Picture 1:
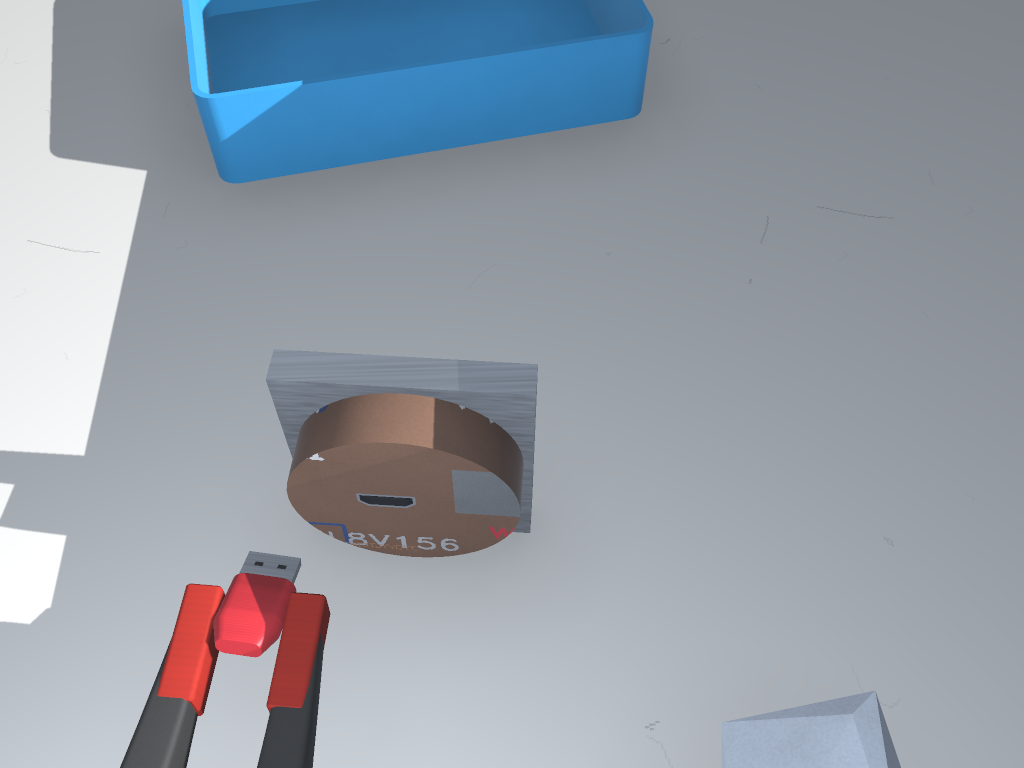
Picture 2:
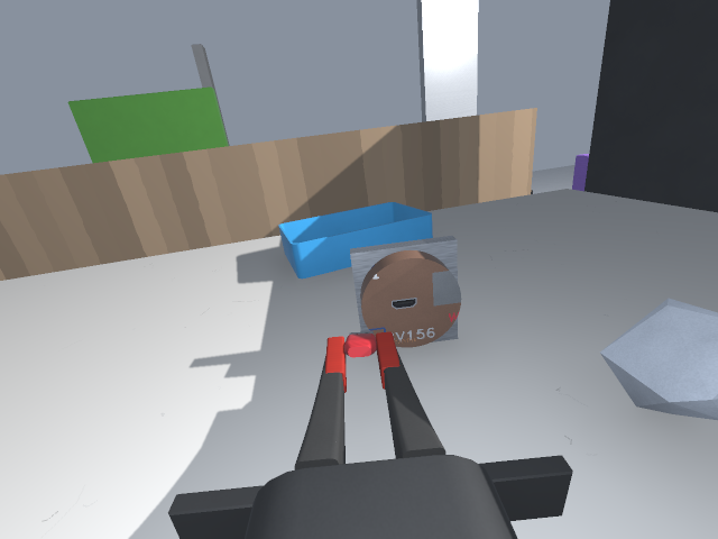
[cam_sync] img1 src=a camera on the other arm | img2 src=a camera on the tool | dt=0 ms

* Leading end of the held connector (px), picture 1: [275, 559]
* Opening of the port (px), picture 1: [386, 500]
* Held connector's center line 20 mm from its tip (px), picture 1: [251, 616]
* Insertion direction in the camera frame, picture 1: [0.07, -0.81, 0.58]
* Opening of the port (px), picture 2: [404, 303]
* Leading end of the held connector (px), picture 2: [361, 335]
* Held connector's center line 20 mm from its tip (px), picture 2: [360, 345]
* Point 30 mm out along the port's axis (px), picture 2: [414, 330]
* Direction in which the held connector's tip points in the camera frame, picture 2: [0.04, -0.05, 1.00]
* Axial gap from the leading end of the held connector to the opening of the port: 14.9 mm
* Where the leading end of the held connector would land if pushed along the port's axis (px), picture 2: [360, 322]
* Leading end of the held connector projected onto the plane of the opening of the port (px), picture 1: [287, 510]
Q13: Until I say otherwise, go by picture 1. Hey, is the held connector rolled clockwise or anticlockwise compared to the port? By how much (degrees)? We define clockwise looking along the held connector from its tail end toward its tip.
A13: 2.6° clockwise
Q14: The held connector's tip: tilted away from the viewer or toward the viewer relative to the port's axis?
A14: Away
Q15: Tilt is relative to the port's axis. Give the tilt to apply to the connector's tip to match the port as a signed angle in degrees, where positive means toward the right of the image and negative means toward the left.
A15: -6.9°
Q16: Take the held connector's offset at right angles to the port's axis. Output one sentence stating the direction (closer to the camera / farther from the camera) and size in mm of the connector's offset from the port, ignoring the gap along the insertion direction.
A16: The connector is 15.6 mm farther from the camera.
